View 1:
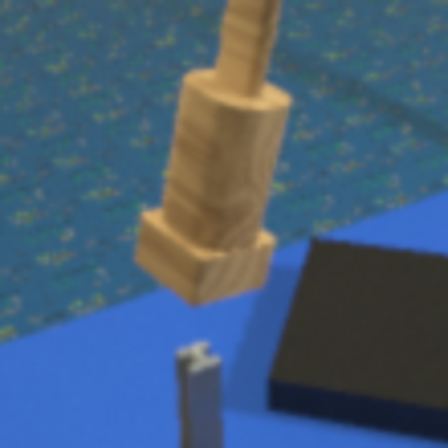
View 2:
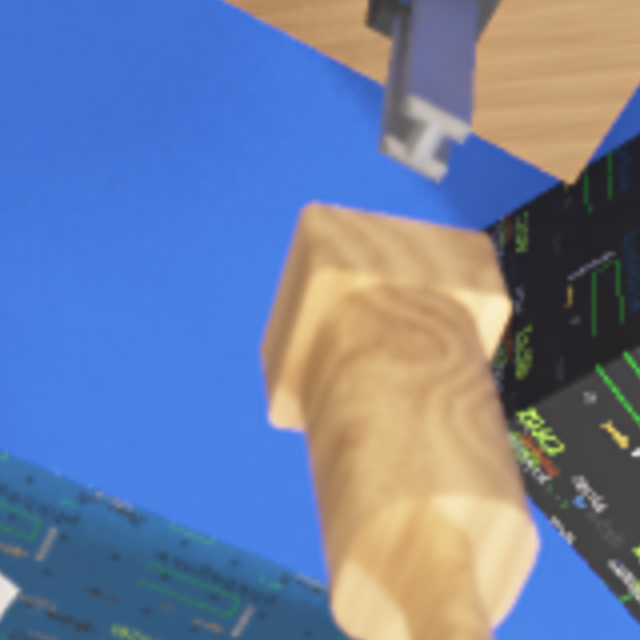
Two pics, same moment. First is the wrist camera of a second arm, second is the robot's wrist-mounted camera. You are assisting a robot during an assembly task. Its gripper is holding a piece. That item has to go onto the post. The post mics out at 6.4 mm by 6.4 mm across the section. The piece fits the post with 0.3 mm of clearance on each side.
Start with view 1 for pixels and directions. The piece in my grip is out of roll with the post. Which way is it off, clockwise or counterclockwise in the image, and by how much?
Counterclockwise, by 11°.
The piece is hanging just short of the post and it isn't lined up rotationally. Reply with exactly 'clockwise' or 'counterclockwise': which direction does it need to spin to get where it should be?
clockwise
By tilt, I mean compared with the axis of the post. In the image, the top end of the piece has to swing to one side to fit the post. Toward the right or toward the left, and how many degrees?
Toward the left, 11°
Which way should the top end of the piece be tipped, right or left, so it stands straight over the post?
It should be tipped left.
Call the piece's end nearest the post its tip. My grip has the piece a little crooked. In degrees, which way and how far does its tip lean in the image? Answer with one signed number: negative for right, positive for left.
11°
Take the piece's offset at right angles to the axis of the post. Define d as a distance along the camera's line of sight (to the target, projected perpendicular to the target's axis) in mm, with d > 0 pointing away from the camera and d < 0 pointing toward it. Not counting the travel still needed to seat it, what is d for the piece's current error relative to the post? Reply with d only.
-4
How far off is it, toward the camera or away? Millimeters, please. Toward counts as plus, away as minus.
+4 mm
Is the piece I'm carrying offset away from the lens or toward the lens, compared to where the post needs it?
It's offset toward the lens.
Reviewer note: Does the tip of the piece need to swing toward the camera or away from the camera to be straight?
The tip needs to swing 6° away from the camera.
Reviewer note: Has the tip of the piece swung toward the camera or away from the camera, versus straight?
The tip has swung 6° toward the camera.
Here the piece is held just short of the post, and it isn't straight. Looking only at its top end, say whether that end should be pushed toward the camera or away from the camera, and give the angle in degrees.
Toward the camera, 6°
